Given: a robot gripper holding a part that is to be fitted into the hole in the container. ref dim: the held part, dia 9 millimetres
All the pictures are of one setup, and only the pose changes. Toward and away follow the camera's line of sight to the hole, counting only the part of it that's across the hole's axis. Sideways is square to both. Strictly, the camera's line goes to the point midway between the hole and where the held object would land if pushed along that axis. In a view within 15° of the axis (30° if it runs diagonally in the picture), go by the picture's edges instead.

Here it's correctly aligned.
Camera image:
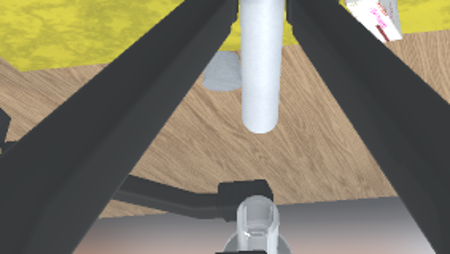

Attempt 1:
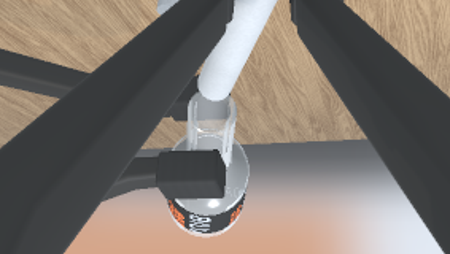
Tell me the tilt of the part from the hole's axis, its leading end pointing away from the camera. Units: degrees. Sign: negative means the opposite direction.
6
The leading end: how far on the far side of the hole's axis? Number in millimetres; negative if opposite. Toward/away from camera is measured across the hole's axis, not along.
2.1
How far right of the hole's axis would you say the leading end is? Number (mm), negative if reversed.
0.2
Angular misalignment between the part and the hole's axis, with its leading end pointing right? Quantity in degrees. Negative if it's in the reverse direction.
-8
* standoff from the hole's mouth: 10.9 mm

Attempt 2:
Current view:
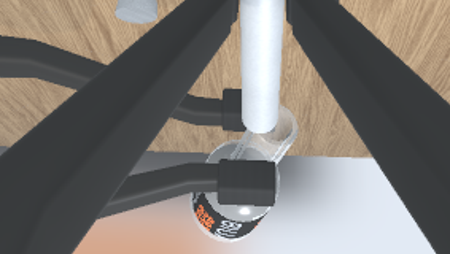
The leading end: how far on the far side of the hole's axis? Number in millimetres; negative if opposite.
-15.1
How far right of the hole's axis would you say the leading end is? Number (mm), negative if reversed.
-4.7
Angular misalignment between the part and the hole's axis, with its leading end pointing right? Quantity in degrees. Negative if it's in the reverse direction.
14
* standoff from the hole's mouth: 24.9 mm

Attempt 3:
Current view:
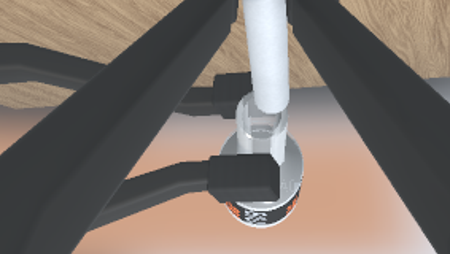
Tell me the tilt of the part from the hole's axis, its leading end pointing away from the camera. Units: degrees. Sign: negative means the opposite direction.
-2
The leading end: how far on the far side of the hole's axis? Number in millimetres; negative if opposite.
4.2
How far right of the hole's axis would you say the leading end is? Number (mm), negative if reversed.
2.3
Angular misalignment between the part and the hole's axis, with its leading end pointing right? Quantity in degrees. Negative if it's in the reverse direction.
3
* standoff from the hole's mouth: 1.2 mm

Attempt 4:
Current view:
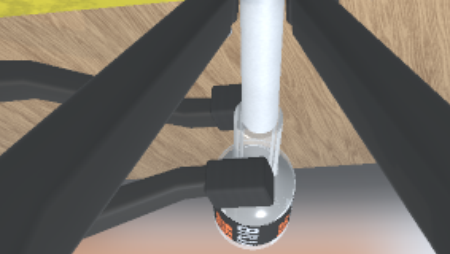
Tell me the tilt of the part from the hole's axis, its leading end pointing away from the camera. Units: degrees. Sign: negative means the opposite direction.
-1
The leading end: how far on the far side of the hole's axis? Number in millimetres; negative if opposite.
-6.2
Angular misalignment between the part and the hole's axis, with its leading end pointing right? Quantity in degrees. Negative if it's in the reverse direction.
2
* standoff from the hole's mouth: 12.1 mm
